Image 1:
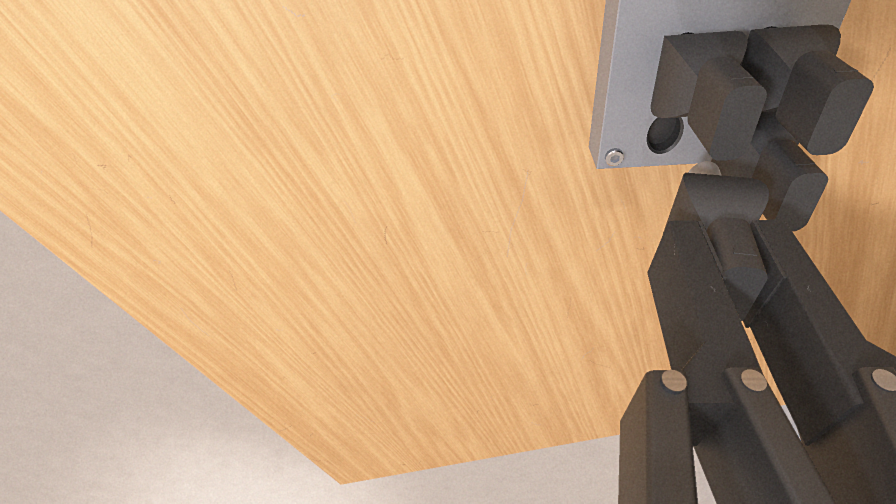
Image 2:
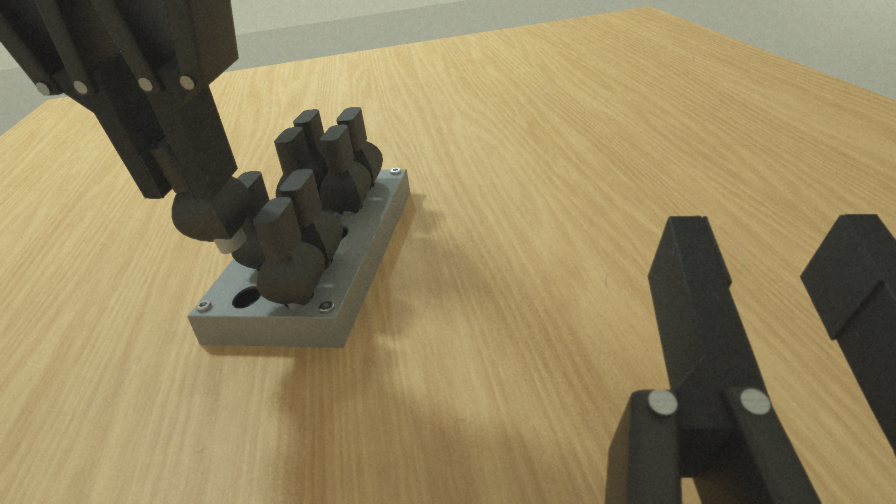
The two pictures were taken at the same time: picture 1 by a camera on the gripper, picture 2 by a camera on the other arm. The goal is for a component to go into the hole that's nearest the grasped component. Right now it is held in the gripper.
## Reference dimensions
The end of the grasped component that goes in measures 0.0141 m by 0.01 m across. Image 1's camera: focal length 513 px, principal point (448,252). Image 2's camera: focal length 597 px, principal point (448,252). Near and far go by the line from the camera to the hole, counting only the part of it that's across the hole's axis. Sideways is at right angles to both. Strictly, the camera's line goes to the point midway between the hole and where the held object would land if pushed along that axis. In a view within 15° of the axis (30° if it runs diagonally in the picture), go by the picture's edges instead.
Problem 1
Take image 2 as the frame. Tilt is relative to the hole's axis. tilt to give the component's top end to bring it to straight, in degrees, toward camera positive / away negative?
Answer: +5°
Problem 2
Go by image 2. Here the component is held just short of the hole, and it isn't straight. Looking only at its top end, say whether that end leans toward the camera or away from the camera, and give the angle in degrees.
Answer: Away from the camera, 5°
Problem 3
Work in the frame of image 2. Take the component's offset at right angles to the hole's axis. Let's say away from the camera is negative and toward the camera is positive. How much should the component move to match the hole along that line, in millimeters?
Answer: -2 mm
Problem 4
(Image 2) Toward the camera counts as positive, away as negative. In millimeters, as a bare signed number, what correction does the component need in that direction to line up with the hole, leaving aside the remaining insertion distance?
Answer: -2
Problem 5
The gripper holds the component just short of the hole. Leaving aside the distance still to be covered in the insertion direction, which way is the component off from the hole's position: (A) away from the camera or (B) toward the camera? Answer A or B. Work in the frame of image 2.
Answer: B
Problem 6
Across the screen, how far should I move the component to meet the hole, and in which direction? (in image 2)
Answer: 2 mm to the left
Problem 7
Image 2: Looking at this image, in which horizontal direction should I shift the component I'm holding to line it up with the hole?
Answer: To the left.
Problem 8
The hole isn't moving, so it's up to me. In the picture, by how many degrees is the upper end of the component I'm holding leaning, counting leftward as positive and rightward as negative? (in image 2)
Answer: 9°
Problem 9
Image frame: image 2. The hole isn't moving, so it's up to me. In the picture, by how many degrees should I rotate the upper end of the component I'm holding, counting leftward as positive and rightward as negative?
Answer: -9°
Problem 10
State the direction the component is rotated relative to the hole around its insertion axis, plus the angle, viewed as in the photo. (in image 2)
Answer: clockwise, 3°
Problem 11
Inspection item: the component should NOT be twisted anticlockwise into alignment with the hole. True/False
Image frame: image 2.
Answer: False
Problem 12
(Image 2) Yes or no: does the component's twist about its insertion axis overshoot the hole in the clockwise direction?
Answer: Yes
